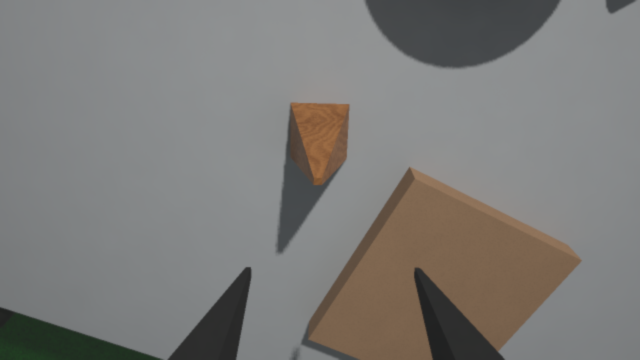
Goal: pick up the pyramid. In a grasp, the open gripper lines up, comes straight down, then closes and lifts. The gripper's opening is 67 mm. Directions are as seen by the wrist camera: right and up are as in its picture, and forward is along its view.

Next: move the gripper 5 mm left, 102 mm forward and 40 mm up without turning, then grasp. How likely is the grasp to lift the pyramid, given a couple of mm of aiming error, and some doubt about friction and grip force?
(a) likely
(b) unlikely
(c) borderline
c

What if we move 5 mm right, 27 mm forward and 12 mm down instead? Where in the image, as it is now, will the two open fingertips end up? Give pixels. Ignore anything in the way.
(271, 284) and (412, 285)

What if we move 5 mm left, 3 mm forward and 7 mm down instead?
(241, 286) and (401, 287)

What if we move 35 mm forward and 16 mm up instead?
(262, 224) and (398, 224)

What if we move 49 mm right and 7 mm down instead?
(371, 288) and (534, 289)
